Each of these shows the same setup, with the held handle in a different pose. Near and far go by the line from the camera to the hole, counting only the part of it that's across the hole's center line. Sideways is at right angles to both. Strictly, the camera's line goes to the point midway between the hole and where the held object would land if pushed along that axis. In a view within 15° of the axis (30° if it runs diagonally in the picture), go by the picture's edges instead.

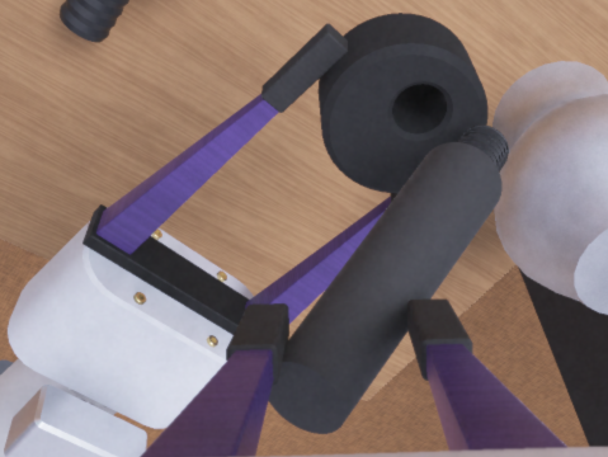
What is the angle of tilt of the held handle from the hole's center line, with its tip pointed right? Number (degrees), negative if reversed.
26

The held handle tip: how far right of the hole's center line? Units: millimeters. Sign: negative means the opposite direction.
15

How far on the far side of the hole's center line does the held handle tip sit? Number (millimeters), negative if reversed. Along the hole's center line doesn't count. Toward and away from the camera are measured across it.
16
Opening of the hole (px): (420, 111)
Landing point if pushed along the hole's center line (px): (479, 135)

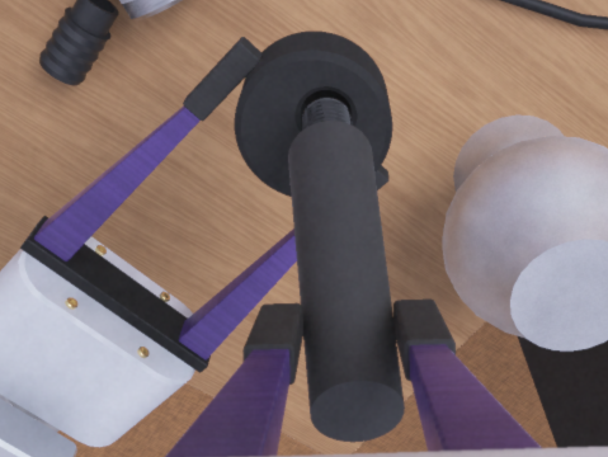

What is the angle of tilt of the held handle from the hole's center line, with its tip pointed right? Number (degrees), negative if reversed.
-4

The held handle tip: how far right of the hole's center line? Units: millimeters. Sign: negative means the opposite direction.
0

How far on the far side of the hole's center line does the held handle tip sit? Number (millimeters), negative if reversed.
-3
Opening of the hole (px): (326, 116)
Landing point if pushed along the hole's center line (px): (326, 109)

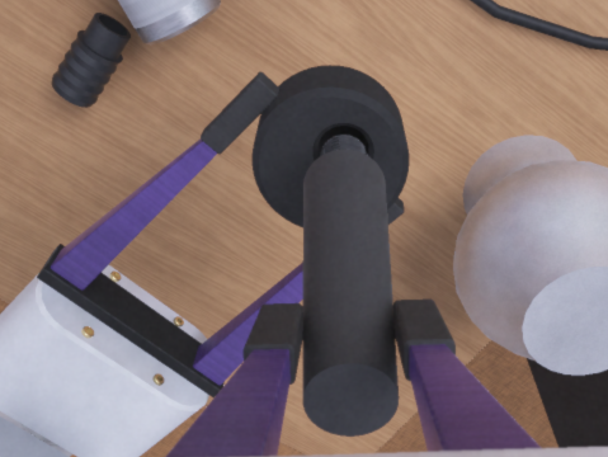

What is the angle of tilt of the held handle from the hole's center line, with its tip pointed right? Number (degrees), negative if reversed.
0

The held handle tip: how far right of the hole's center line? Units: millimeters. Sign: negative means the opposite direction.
0

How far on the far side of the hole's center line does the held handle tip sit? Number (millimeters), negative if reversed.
0
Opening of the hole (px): (343, 152)
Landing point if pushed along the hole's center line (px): (343, 152)

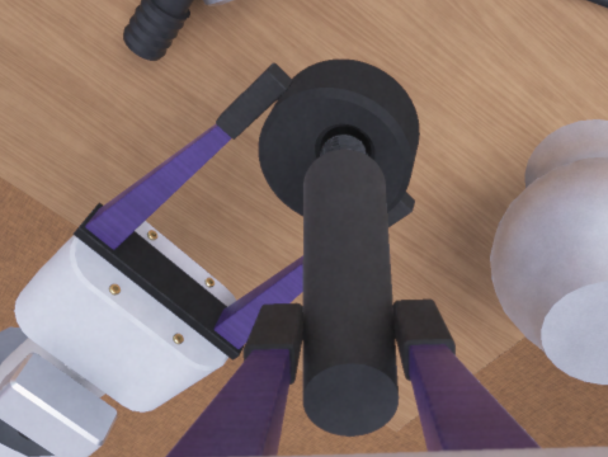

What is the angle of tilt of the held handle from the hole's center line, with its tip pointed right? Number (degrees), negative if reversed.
-9

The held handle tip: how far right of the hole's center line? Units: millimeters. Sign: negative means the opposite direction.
0

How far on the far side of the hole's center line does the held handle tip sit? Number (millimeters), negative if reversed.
0
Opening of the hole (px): (344, 152)
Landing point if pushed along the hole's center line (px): (345, 151)

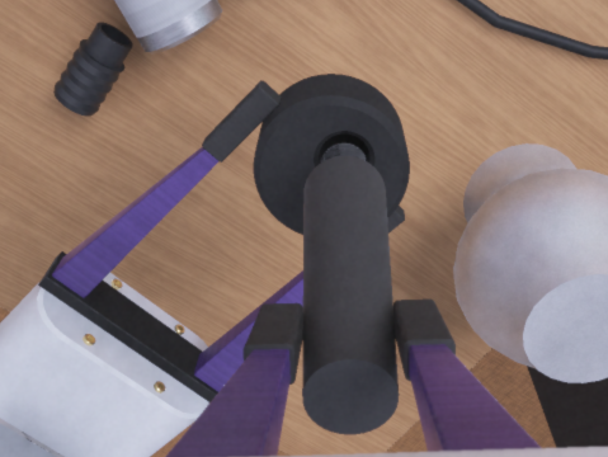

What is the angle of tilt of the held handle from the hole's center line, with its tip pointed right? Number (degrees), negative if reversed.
0

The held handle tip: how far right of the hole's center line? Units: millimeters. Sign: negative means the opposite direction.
0

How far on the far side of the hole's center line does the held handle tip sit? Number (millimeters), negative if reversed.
0
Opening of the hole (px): (344, 160)
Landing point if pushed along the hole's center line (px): (343, 160)
